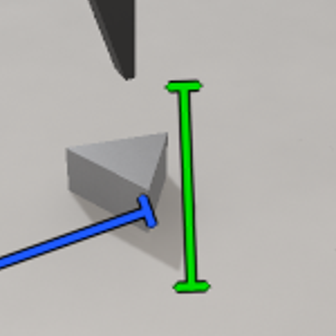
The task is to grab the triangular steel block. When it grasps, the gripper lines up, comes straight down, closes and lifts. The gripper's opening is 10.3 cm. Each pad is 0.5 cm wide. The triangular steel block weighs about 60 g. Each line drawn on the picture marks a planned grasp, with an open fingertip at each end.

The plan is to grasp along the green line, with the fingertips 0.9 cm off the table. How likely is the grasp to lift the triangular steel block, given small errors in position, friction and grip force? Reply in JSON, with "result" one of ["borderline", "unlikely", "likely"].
{"result": "unlikely"}
